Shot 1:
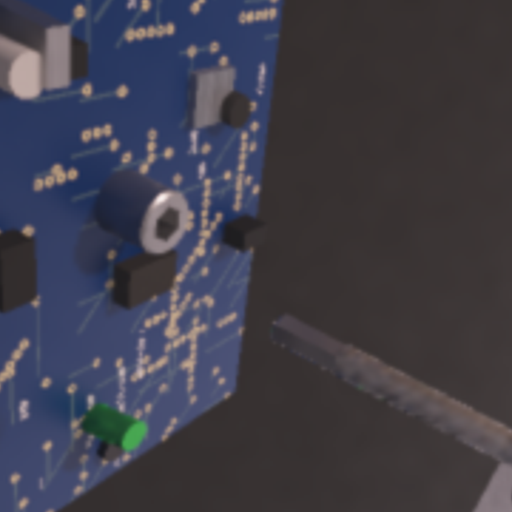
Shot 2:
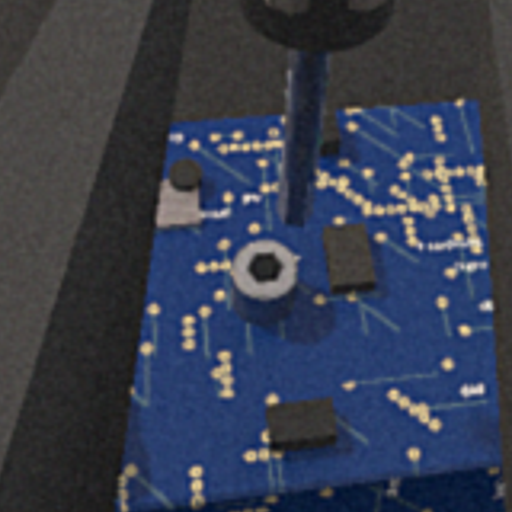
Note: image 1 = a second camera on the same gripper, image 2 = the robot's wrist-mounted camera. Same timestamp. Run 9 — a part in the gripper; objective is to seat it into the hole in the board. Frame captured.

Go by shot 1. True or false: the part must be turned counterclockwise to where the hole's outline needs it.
True

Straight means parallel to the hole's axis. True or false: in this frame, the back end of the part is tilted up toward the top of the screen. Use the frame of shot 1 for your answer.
False

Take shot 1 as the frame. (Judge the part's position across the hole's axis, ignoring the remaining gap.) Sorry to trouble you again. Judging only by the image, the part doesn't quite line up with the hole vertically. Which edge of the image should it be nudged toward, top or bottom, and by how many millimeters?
Top, 7 mm

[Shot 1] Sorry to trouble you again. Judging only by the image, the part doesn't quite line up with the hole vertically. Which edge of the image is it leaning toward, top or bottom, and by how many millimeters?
Bottom, 7 mm

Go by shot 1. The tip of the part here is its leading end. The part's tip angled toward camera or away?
away

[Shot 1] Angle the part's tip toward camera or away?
toward

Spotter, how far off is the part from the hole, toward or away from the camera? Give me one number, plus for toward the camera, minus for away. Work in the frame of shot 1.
+5 mm

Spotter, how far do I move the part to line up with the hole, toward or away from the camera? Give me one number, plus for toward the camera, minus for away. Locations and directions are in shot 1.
-5 mm

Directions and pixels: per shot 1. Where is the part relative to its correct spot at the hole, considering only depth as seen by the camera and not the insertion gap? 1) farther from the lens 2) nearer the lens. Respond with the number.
2
